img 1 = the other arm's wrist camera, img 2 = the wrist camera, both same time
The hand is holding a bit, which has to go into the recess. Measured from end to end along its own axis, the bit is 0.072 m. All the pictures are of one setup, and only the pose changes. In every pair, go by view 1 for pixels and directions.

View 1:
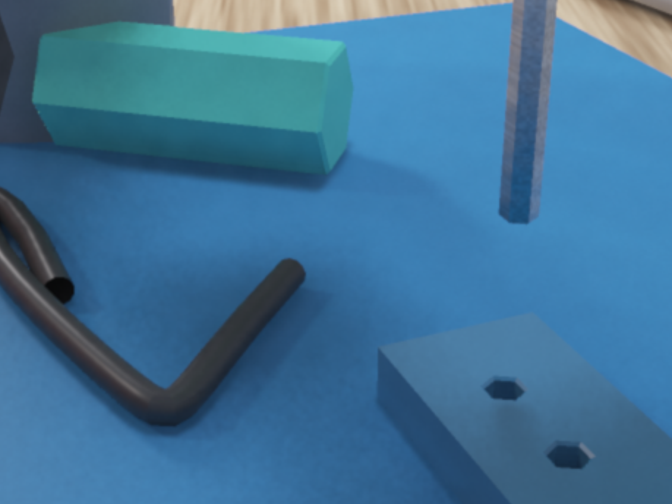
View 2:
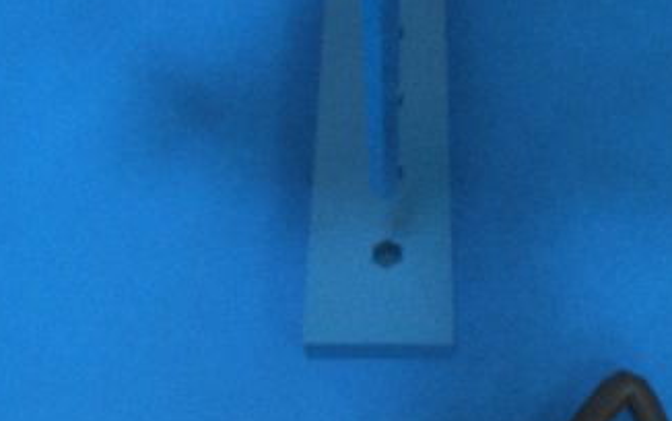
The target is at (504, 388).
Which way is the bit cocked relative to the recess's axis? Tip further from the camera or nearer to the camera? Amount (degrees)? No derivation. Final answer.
0°
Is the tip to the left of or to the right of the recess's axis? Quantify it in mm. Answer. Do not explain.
0 mm
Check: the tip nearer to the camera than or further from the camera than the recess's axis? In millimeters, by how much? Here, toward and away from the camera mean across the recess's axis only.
0 mm
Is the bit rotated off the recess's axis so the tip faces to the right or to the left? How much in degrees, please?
0°
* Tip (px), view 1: (518, 217)
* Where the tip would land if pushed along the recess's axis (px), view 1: (504, 387)

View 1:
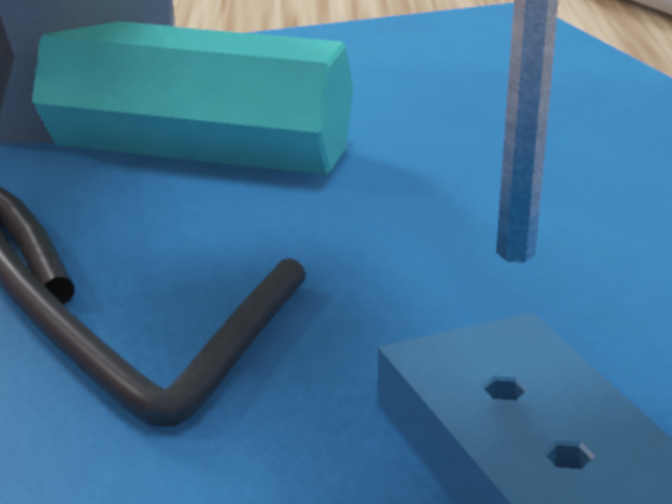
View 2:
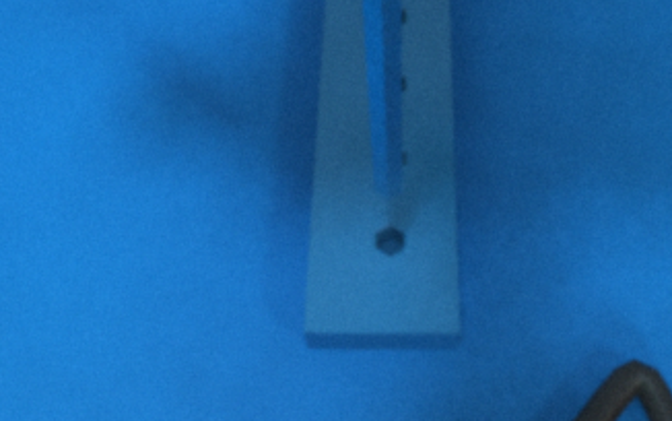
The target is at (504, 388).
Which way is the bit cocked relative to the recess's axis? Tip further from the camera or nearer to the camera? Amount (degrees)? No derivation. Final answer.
0°
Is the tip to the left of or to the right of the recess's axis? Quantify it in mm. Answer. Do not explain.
0 mm
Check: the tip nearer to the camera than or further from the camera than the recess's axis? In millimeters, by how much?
0 mm
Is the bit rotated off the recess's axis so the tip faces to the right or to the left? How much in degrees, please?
0°
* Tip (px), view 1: (515, 255)
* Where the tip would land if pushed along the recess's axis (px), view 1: (504, 388)

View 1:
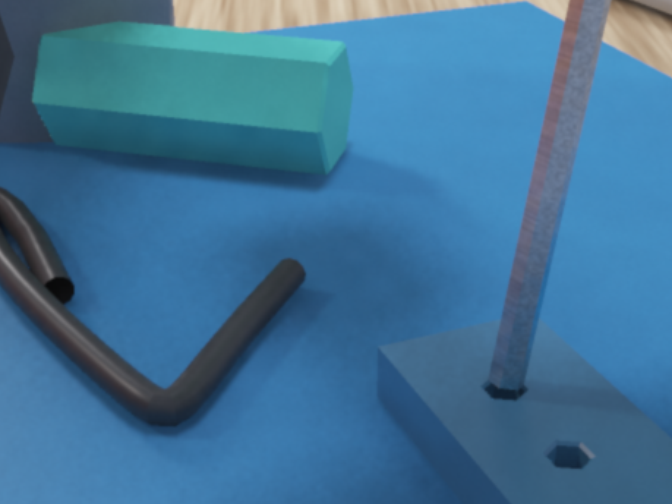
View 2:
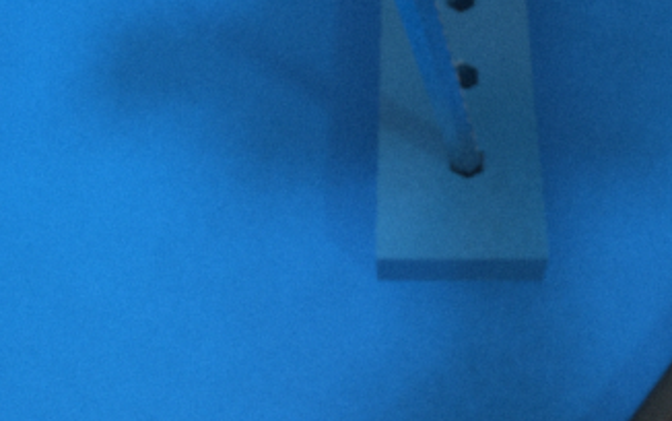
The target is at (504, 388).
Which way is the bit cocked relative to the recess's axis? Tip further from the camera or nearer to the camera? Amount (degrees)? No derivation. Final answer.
Nearer, 9°
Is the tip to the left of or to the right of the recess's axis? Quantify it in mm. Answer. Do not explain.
0 mm
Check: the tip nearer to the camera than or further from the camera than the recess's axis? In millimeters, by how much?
0 mm
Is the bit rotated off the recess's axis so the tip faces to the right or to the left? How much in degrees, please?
Left, 7°
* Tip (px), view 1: (505, 384)
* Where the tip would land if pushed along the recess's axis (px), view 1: (505, 387)

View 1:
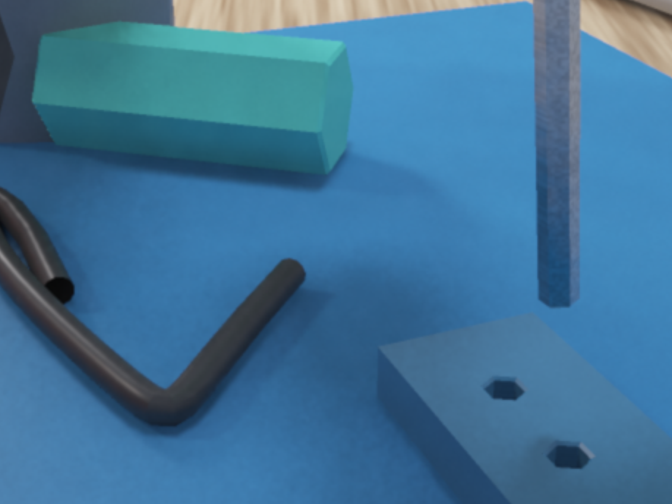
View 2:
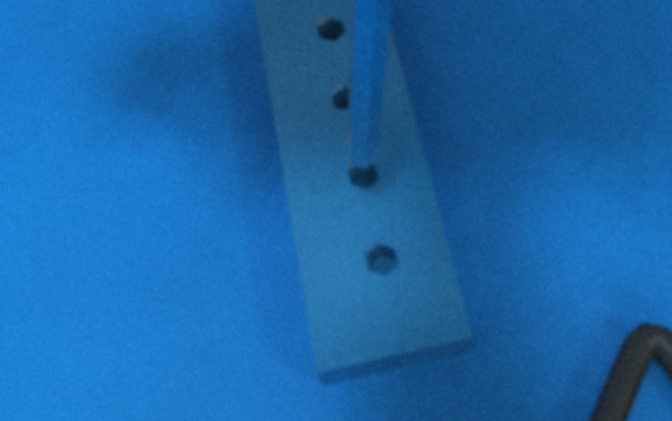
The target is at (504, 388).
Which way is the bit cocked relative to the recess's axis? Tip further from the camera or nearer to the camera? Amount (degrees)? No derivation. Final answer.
Nearer, 2°
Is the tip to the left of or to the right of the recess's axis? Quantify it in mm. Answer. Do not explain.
Right, 6 mm
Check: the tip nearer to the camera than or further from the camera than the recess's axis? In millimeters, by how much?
Nearer, 8 mm
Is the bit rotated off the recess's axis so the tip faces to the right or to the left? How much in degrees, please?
Right, 6°
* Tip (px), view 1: (558, 300)
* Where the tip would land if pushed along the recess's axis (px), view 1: (545, 427)

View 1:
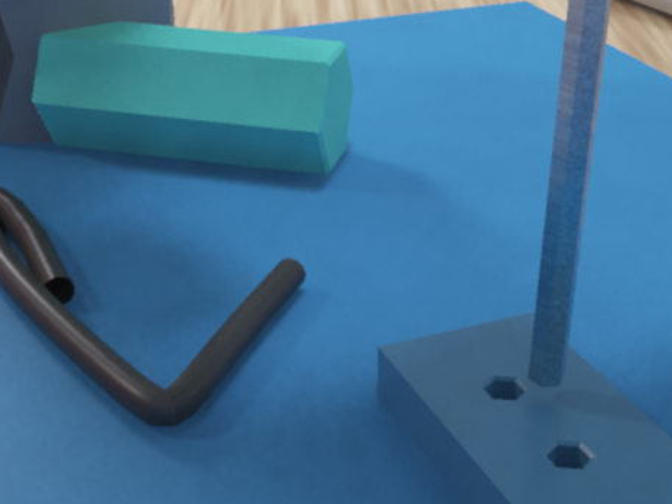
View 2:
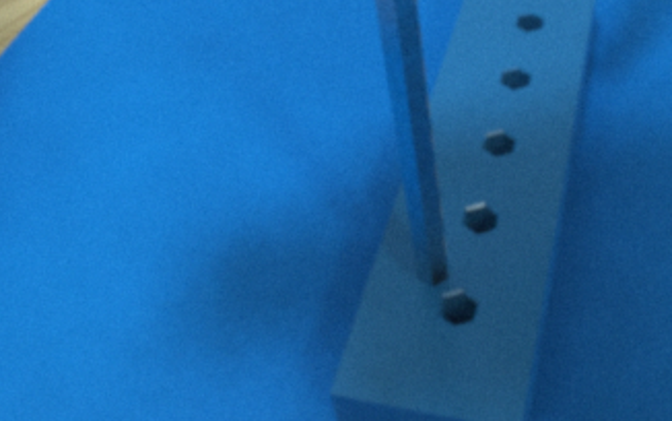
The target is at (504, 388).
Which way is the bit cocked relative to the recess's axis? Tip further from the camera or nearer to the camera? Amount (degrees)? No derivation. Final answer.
0°
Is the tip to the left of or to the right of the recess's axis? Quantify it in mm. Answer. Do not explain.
Right, 5 mm
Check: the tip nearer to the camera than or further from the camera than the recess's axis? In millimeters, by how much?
0 mm
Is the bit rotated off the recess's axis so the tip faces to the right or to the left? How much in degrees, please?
Left, 1°
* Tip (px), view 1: (545, 378)
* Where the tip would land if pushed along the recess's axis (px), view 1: (544, 393)
